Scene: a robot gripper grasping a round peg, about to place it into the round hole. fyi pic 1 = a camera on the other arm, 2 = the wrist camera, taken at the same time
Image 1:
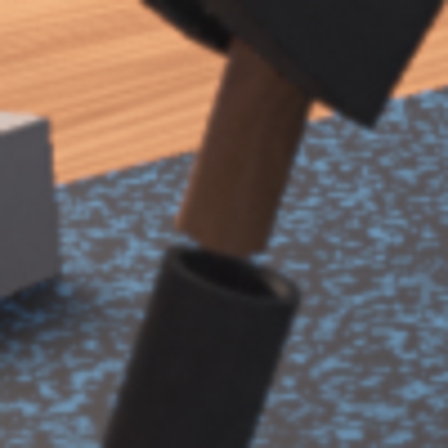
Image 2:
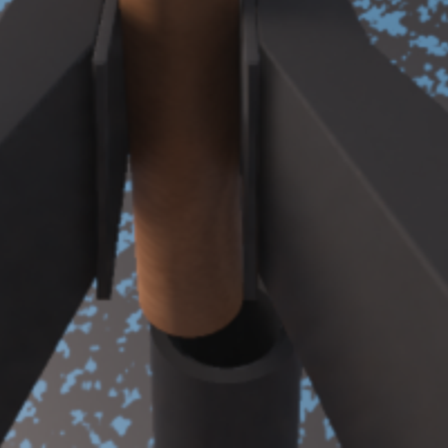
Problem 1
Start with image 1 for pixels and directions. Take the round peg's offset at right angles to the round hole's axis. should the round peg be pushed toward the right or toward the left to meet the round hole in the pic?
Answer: toward the right

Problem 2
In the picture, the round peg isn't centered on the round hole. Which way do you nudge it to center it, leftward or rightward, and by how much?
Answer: Rightward, 3 mm

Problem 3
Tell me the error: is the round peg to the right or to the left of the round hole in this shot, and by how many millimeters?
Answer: To the left, 3 millimeters

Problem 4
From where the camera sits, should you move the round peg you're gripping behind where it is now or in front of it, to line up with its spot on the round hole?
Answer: In front
